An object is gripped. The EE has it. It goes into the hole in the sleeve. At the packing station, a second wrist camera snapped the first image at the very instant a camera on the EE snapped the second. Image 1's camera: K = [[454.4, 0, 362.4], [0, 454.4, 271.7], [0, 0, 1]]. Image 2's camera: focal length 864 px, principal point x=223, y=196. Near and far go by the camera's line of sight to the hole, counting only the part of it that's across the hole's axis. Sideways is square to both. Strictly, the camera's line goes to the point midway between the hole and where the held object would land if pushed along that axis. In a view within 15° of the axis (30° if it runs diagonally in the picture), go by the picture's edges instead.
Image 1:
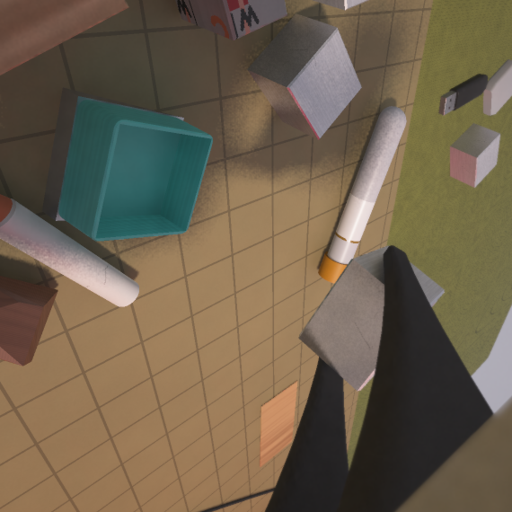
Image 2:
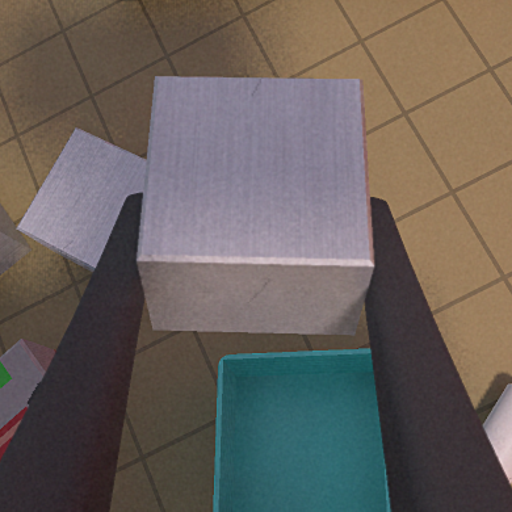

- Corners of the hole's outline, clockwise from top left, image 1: x=120, y=123, x=211, y=138, x=185, y=230, x=95, y=238
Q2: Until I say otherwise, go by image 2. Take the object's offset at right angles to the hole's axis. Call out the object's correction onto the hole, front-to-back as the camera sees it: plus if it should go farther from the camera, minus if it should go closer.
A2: -11.2 mm
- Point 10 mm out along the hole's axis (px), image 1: x=178, y=197
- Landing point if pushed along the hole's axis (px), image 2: x=313, y=372
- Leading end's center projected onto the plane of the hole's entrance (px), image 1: x=187, y=194
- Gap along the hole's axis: 71.1 mm
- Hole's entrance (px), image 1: x=157, y=185
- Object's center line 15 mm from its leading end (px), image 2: x=256, y=197
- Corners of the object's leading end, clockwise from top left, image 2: x=170, y=167, x=343, y=170, x=350, y=332, x=157, y=327
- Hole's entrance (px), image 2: x=300, y=435
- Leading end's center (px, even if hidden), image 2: x=255, y=245
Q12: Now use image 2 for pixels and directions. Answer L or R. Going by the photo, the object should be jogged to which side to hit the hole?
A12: L
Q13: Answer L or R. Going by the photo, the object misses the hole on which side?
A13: R
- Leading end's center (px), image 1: x=345, y=287
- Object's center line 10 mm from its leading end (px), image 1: x=368, y=308
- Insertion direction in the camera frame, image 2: [0.22, 0.47, 0.85]
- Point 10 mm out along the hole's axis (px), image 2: x=293, y=424
